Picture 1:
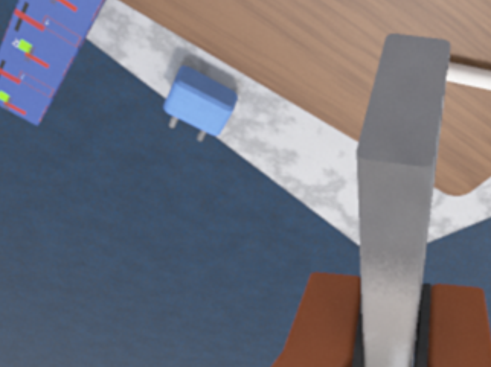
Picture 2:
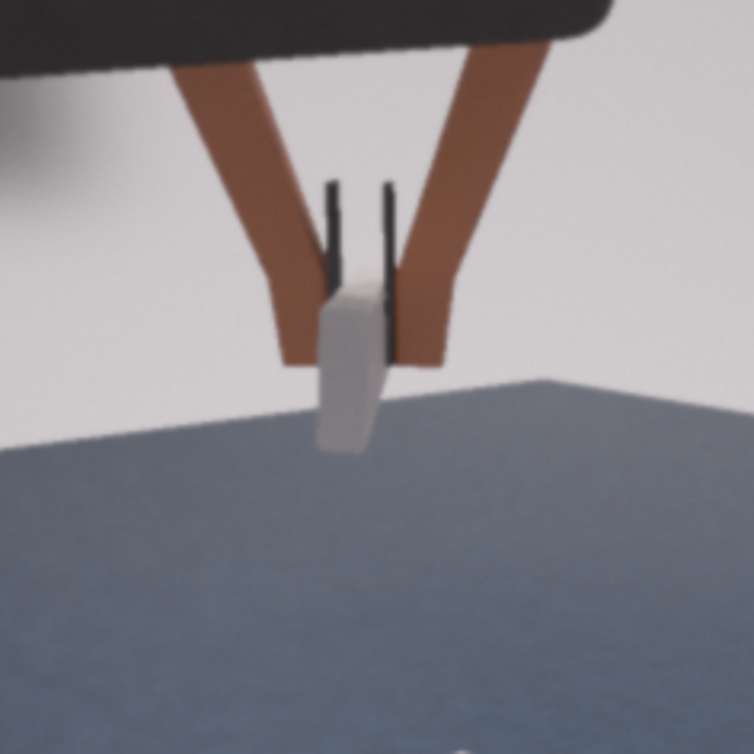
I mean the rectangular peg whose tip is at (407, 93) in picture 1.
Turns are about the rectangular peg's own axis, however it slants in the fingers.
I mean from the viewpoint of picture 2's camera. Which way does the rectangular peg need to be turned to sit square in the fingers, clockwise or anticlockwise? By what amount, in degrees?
4° anticlockwise
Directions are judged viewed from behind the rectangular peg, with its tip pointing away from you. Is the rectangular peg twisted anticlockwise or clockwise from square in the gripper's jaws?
anticlockwise
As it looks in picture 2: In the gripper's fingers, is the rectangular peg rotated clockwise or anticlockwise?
clockwise
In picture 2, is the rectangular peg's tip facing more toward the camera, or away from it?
toward
